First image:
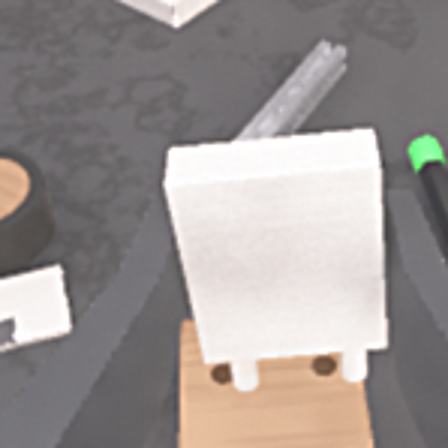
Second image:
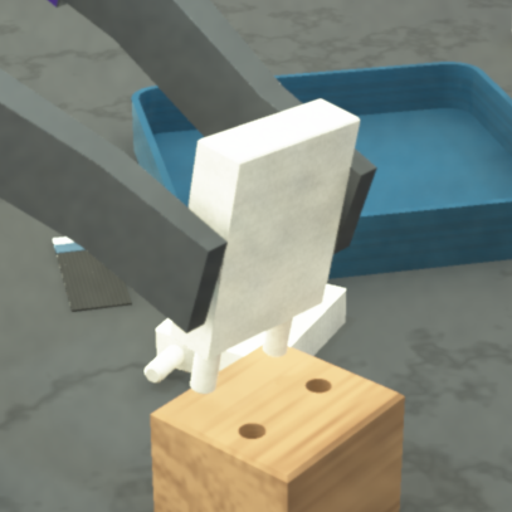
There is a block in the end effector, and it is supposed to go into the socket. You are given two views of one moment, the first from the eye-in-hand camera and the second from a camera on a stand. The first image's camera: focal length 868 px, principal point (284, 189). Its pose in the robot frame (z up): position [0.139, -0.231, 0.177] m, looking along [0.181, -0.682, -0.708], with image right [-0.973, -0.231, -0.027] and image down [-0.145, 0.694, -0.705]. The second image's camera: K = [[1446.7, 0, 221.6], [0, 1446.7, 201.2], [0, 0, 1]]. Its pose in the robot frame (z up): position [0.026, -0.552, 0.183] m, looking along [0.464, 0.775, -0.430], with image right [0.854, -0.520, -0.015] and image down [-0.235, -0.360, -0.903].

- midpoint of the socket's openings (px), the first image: (274, 369)
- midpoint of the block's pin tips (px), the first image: (300, 378)
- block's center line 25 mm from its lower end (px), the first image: (289, 292)
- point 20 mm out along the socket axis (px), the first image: (270, 315)
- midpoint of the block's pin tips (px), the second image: (239, 369)
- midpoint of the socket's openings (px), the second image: (286, 407)
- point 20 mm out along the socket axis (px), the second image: (286, 326)
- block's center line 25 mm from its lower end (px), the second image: (257, 269)
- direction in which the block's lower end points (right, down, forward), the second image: [-0.14, 0.87, 0.47]
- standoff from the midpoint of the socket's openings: 8.8 mm
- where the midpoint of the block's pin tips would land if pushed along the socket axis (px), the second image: (239, 404)
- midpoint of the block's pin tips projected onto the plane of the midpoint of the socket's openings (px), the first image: (300, 400)

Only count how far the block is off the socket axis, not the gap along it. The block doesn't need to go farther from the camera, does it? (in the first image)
Yes, it does.

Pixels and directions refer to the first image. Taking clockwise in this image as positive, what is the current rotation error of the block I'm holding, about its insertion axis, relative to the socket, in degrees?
+2°

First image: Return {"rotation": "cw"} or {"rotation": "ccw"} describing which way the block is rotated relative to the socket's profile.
{"rotation": "cw"}

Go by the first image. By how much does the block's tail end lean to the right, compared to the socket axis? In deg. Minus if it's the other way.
-4

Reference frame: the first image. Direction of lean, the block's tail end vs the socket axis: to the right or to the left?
left

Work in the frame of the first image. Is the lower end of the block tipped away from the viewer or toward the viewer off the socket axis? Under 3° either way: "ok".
toward

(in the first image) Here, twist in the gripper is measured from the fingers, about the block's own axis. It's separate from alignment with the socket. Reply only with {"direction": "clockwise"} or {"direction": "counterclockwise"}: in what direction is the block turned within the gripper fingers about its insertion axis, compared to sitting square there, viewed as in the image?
{"direction": "counterclockwise"}

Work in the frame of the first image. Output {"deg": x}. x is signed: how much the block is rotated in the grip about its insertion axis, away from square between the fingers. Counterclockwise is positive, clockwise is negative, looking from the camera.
{"deg": 2}

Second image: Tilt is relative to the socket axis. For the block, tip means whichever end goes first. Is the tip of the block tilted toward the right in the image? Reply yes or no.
no
